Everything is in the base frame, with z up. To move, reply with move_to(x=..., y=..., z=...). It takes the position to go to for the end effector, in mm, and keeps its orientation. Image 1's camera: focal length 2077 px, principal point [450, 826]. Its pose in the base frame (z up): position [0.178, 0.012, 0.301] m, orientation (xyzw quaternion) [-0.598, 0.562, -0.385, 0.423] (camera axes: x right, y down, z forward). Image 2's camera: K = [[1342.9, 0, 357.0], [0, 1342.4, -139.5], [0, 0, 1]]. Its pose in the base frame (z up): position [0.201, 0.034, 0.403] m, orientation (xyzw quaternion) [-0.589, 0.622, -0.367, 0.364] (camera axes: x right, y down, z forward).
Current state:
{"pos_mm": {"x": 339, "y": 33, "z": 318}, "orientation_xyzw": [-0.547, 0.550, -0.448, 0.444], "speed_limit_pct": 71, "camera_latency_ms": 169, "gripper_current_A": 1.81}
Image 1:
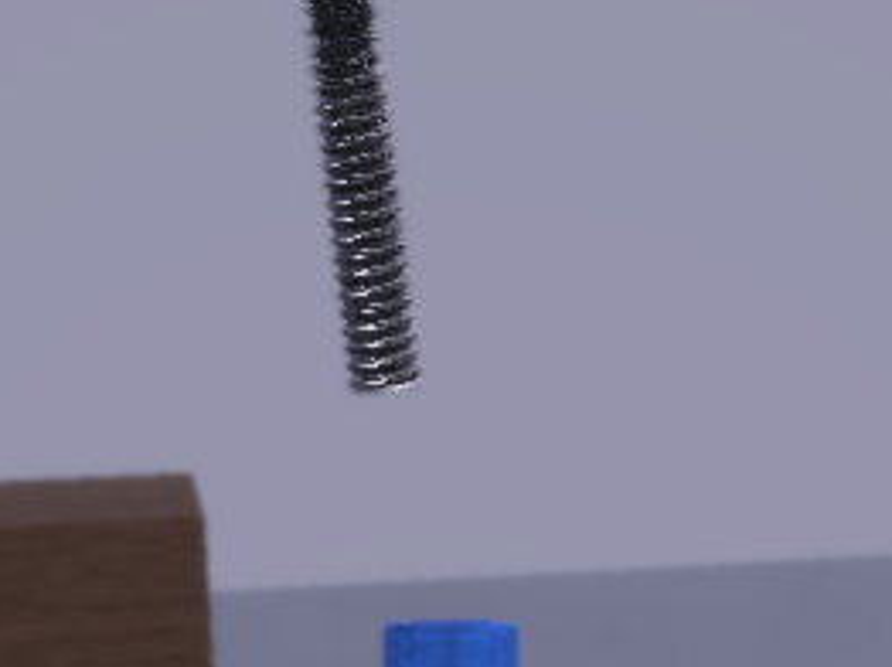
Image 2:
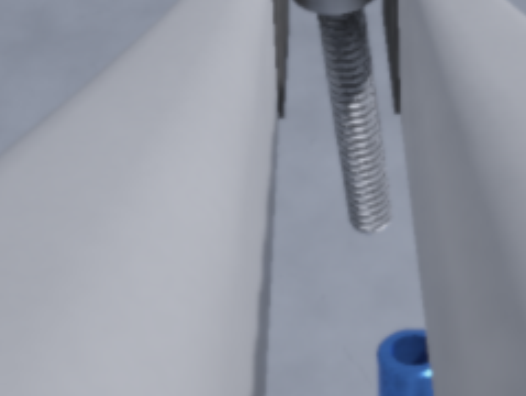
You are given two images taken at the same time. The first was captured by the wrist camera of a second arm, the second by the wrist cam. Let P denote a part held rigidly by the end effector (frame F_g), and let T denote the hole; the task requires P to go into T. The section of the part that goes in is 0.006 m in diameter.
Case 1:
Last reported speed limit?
71%
